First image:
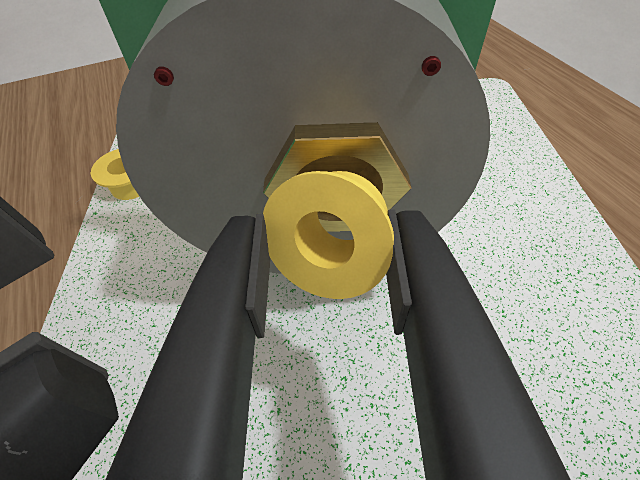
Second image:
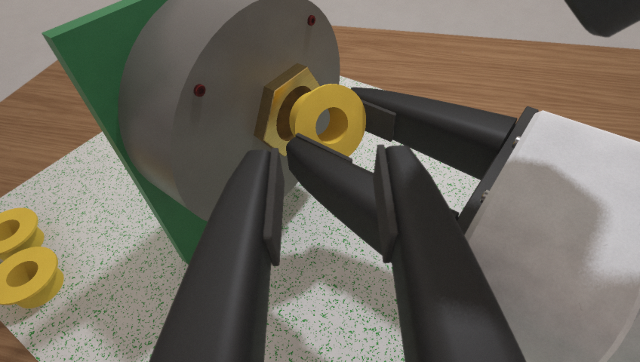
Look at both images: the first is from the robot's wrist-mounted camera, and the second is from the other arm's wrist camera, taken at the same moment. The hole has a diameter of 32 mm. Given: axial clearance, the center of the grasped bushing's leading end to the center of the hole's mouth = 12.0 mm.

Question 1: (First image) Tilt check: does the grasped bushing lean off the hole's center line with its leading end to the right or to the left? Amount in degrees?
18.9° right
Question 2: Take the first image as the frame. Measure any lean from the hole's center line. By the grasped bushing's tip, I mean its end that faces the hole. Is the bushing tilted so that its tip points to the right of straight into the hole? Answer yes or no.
yes
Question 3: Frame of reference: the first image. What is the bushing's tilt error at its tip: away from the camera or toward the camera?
The tip is off by 25.7° away from the camera.
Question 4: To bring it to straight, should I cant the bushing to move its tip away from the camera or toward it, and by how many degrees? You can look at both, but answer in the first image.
Tip toward the camera, 25.7°
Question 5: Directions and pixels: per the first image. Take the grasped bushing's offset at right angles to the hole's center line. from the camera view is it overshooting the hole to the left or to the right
to the right
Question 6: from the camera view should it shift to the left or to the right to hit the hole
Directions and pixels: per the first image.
to the left
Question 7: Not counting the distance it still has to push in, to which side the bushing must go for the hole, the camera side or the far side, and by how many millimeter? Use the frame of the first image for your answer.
To the far side, 0.8 mm.
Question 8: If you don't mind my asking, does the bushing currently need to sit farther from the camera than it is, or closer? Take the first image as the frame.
farther
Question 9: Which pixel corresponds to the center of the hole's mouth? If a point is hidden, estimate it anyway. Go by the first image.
[337, 191]
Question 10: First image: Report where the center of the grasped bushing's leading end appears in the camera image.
[343, 215]
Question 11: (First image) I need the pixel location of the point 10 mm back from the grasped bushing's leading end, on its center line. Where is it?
[333, 227]
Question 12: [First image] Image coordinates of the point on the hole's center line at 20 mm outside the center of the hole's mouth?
[339, 235]
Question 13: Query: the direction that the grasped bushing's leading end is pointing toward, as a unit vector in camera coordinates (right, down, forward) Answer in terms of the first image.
[0.35, -0.45, 0.82]
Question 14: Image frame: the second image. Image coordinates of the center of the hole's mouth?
[296, 114]
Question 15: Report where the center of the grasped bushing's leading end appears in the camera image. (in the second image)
[314, 119]
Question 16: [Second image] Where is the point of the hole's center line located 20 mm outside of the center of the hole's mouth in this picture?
[325, 127]
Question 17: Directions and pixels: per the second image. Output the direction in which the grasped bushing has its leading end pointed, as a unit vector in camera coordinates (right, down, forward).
[-0.46, -0.30, 0.84]
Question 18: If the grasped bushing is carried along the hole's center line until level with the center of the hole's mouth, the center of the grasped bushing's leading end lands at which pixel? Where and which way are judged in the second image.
[297, 111]
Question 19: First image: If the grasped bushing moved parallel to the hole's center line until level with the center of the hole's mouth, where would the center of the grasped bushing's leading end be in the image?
[341, 189]
